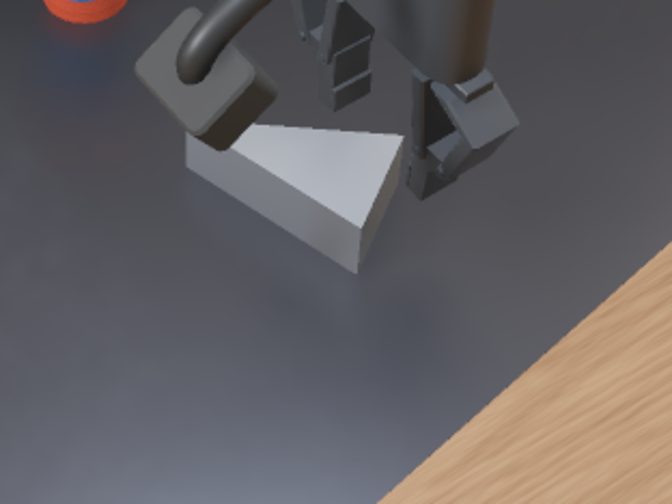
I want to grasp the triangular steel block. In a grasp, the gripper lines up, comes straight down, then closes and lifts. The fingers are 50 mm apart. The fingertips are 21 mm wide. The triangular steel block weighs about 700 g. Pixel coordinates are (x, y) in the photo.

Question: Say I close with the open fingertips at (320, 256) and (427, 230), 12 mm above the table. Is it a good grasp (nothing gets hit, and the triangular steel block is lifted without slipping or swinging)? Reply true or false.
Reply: false
